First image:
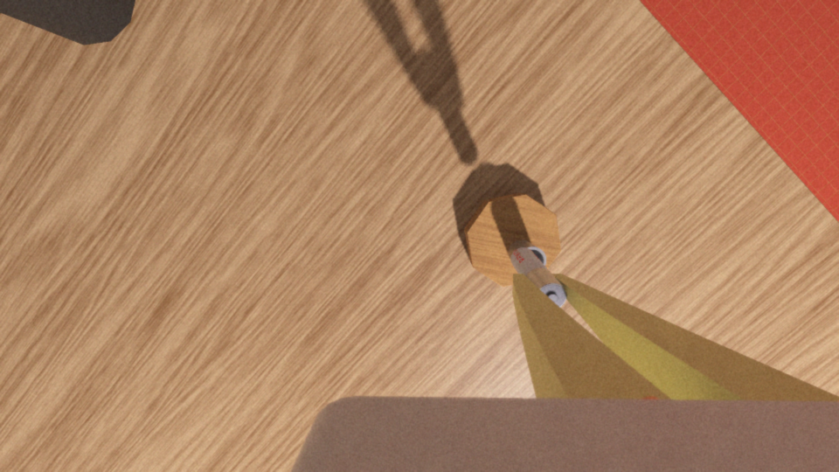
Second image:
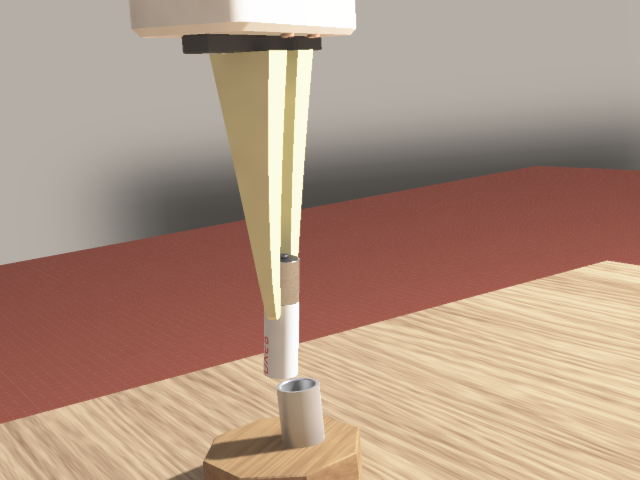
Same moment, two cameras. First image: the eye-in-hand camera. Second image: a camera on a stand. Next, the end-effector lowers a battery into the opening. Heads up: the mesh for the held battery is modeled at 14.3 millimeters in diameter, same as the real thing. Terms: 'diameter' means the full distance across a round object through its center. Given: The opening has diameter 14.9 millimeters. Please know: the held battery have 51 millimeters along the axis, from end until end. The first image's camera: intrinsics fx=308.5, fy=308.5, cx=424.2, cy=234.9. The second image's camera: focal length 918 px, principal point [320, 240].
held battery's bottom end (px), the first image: [522, 258]
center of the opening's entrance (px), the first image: [532, 260]
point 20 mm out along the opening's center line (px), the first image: [543, 269]
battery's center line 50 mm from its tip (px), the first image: [551, 297]
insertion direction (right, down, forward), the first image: [0.02, -0.17, 0.99]
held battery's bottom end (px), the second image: [280, 373]
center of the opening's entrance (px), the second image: [297, 384]
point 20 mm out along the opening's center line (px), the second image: [292, 339]
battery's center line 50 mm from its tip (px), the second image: [282, 257]
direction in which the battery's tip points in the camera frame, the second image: [-0.02, 0.97, 0.22]
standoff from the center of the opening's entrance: 8.1 mm
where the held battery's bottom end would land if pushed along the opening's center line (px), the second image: [282, 392]
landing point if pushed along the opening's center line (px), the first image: [518, 255]
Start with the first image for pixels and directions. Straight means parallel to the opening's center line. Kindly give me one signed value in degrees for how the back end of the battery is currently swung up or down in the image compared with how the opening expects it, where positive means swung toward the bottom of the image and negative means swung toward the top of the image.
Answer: +7°
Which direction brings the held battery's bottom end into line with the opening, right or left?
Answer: right
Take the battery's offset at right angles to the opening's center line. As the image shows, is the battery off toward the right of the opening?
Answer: No
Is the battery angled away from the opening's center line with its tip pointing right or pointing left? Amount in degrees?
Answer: right, 1°
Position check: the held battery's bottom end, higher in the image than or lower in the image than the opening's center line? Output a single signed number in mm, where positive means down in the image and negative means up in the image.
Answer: -3.8
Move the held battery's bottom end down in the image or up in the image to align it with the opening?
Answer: down
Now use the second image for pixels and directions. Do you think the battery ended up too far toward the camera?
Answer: Yes
